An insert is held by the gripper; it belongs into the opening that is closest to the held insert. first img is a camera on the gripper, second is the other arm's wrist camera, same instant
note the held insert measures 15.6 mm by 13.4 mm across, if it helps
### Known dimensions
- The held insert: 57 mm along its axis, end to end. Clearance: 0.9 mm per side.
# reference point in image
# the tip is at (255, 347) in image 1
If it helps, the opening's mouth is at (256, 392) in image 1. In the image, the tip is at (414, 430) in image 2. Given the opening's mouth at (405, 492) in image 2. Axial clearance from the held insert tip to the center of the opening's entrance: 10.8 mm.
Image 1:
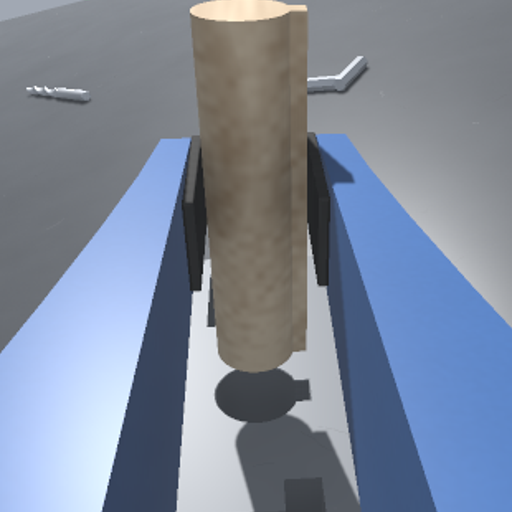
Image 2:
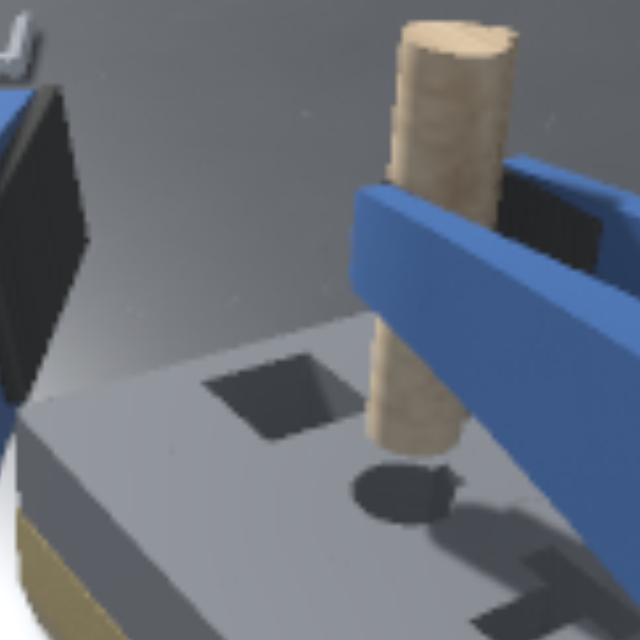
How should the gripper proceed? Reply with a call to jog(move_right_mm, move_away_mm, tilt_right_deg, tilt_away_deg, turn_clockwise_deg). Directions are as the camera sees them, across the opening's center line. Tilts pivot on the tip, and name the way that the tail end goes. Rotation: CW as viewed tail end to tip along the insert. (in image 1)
jog(-0.2, 0.2, 0, 0, 0)
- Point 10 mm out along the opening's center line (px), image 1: (254, 350)
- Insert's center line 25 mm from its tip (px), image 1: (250, 222)
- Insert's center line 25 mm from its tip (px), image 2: (431, 273)
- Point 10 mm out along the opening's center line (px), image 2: (411, 435)
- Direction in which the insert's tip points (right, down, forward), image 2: [-0.12, 0.87, 0.48]
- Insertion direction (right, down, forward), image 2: [-0.12, 0.87, 0.48]
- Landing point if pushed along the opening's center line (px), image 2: (407, 493)
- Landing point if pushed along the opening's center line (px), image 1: (257, 393)
